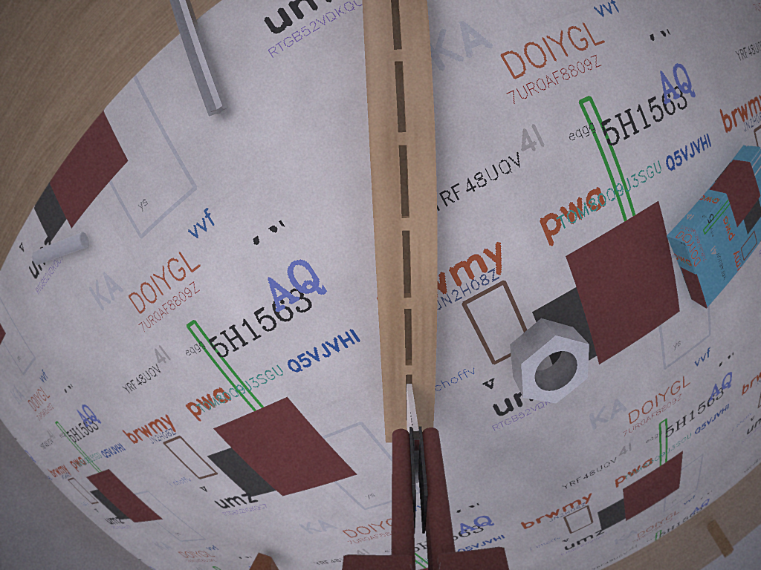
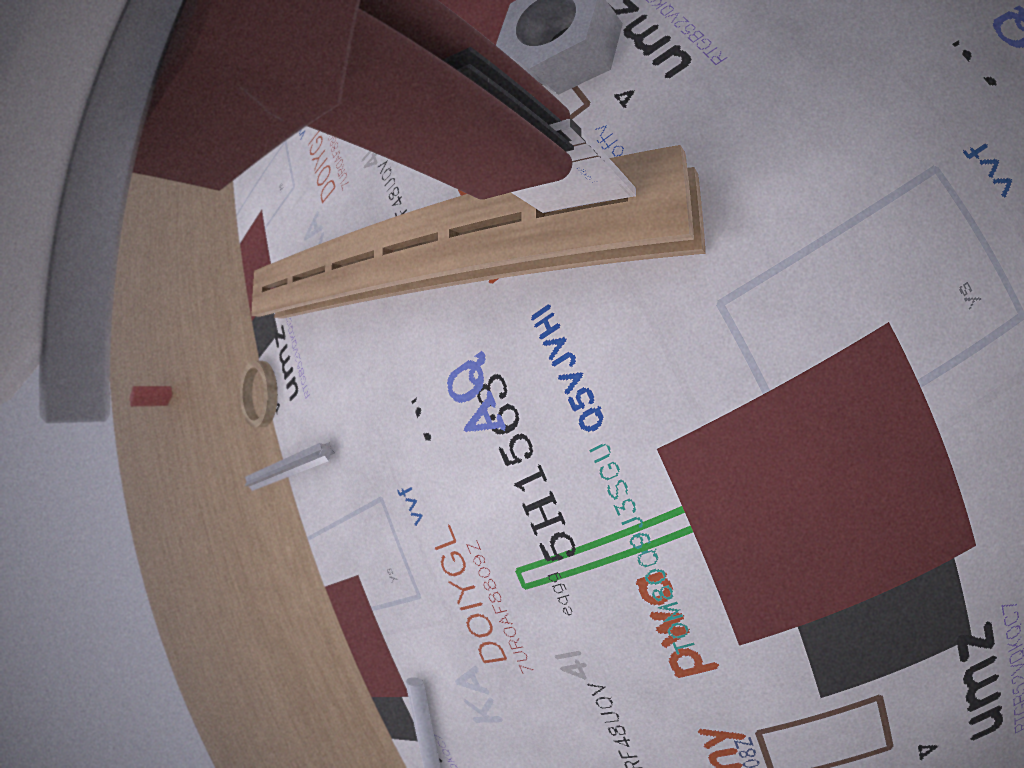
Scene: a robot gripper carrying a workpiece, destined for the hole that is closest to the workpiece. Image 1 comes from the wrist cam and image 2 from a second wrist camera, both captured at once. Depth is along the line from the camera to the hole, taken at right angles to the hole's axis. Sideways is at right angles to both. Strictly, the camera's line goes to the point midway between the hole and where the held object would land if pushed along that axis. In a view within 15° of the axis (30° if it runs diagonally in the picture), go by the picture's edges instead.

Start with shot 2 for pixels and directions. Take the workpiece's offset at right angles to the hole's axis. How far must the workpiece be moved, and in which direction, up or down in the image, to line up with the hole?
1.9 mm down
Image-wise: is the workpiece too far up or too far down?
Too far up
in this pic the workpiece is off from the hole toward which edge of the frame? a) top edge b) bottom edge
a
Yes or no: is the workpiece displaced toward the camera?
Yes
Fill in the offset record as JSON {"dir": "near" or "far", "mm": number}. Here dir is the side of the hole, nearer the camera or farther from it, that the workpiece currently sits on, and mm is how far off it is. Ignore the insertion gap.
{"dir": "near", "mm": 2.2}
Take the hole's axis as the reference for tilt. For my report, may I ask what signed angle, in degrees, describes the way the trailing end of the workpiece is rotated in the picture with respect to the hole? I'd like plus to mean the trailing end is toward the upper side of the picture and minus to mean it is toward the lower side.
+2°
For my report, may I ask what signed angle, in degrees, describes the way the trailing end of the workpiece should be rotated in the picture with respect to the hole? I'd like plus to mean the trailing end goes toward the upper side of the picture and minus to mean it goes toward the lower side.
-2°
